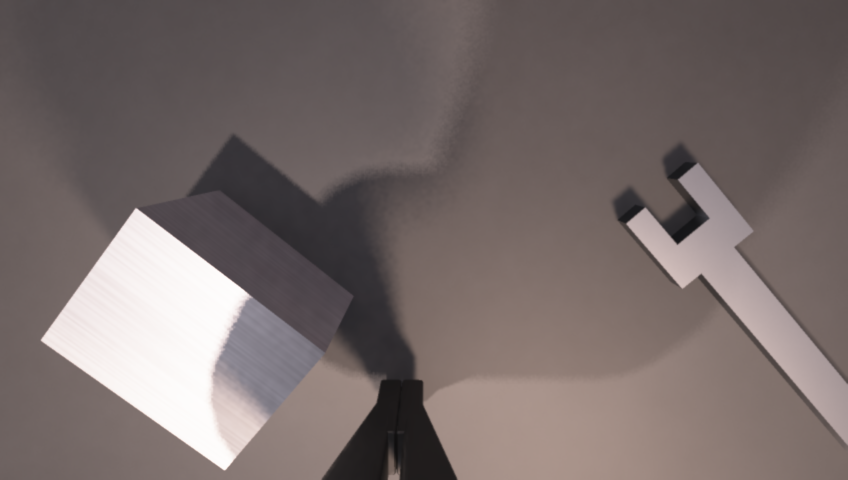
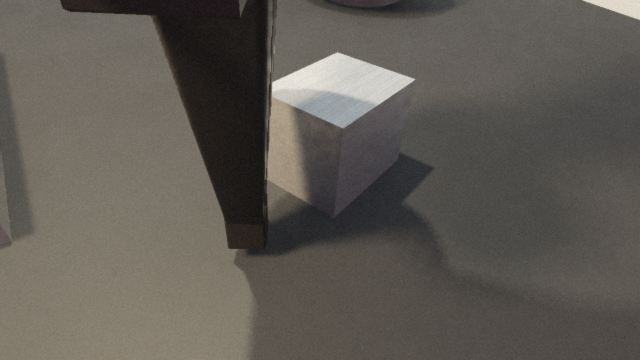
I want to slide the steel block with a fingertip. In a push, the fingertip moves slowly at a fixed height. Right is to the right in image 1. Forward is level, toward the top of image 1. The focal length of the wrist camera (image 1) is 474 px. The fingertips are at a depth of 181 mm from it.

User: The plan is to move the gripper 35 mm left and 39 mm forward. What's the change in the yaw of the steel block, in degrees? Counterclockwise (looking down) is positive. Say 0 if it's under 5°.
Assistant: 19
